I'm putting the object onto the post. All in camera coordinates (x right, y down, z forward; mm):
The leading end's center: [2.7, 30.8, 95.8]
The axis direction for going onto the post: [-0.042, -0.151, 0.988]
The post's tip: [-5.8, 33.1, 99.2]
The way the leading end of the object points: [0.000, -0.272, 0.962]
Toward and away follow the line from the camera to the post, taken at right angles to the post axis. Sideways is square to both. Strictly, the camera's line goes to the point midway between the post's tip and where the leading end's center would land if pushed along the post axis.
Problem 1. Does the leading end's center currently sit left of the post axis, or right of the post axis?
right

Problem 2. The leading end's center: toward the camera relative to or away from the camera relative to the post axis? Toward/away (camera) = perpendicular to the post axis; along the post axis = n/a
toward

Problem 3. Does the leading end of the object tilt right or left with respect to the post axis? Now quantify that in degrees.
3 deg right

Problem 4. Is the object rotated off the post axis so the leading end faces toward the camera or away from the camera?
toward
